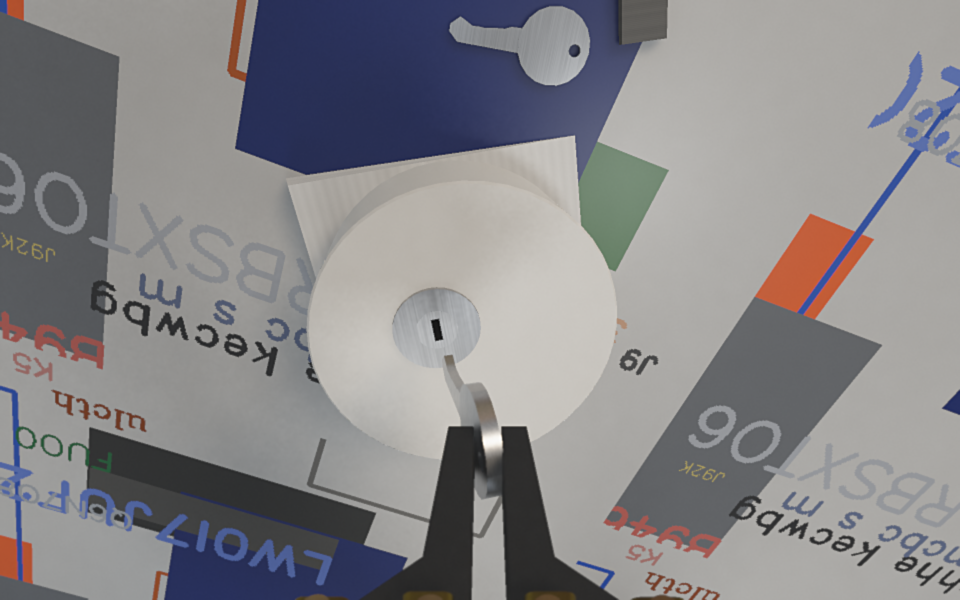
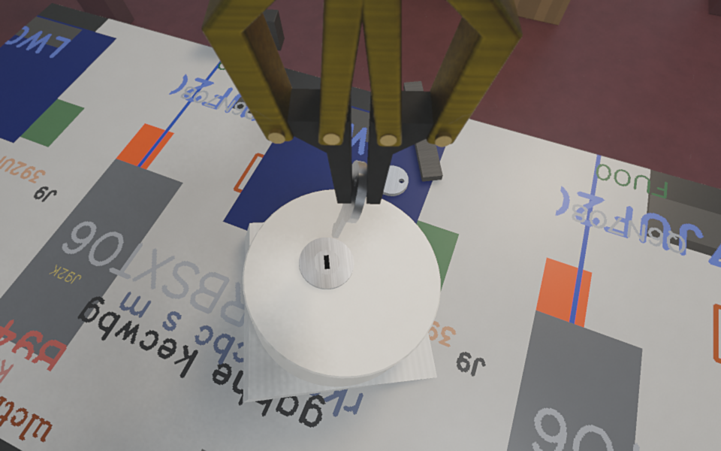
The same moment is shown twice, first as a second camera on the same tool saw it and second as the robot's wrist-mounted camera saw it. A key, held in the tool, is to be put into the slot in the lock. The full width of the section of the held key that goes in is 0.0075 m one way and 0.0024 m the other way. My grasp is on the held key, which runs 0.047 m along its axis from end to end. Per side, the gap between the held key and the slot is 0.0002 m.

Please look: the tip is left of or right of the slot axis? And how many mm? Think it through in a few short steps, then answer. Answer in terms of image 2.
Tip at [334, 233], slot at [326, 262]
Gap along the axis ≈ 26.3 mm
Pushed straight in, it lands at [329, 256]
Its miss has a component of 2.0 px right
Scale that way ≈ 1.94 px/mm
Offset = 2.0 / 1.94 = 1.0 mm
=> 1.0 mm right
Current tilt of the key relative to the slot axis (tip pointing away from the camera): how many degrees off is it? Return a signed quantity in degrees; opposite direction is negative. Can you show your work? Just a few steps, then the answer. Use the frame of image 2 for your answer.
Tip at [334, 233]
30 mm back along its center line: [351, 199]
If it were straight, that would be at [340, 199]
The difference has a component of 2.8 px away from the camera
At about 2.16 px/mm, that's 2.8 / 2.16 = 1.3 mm
Its tail end leans asin(1.3 / 30) = 2° that way, so its tip points toward the camera
=> -2
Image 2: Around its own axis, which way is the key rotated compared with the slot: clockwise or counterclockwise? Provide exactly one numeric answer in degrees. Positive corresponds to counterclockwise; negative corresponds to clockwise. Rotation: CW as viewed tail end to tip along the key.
-8
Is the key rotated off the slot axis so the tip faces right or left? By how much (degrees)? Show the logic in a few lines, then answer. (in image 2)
Tip at [334, 233]
30 mm back along its center line: [351, 199]
If it were straight, that would be at [340, 199]
The difference has a component of 10.2 px right
At about 2.54 px/mm, that's 10.2 / 2.54 = 4.0 mm
Its tail end leans asin(4.0 / 30) = 8° that way, so its tip points left
=> 8 deg left
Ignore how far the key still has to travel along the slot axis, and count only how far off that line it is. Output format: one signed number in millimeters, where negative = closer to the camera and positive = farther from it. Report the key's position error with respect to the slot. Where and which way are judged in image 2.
3.5
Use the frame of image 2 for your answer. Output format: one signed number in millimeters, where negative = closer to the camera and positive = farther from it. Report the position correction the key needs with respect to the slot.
-3.5
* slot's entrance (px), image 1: [437, 329]
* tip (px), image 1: [446, 362]
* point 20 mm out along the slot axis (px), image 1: [440, 361]
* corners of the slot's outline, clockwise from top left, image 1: [430, 319], [439, 318], [443, 339], [435, 341]
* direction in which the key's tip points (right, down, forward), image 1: [-0.26, -0.36, 0.90]
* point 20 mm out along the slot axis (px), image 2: [329, 245]
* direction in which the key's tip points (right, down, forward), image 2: [-0.28, 0.47, 0.84]
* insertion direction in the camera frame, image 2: [-0.14, 0.46, 0.88]
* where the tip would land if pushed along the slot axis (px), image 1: [441, 320]
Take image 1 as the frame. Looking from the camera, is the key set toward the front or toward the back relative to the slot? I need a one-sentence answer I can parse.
It is set toward the front.
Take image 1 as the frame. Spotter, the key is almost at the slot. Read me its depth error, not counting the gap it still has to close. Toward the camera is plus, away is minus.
+3.2 mm
